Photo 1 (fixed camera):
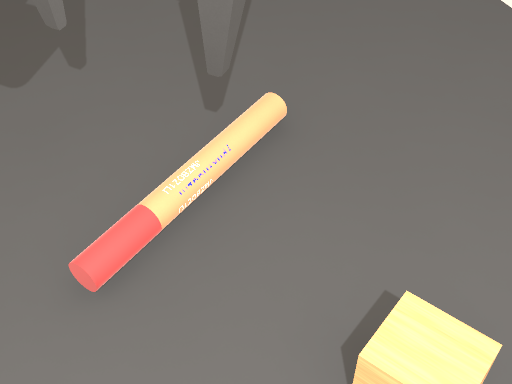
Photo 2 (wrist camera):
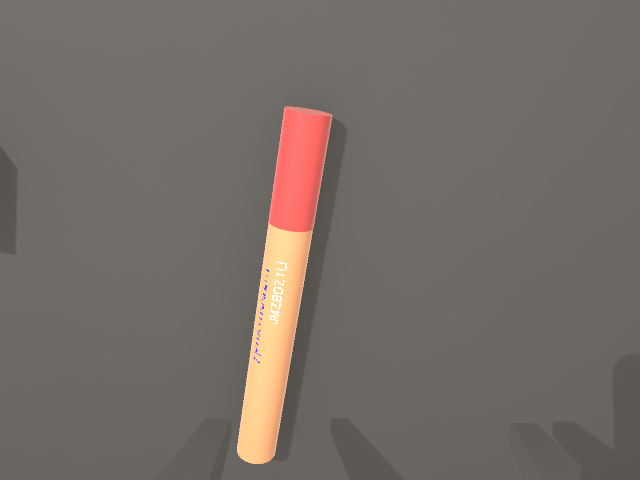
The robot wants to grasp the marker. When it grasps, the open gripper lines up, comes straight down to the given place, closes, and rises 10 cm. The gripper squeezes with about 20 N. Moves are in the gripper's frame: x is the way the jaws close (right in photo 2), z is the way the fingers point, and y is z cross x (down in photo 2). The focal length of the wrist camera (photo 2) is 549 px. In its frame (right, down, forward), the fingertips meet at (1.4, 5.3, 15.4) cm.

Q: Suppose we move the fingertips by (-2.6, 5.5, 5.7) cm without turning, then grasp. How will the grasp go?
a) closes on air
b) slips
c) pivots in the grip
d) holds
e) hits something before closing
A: d

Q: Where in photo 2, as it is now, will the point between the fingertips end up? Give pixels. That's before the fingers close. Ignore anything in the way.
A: (294, 446)

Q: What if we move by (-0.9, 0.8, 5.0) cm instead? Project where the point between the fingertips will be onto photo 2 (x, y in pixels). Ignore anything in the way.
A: (337, 357)
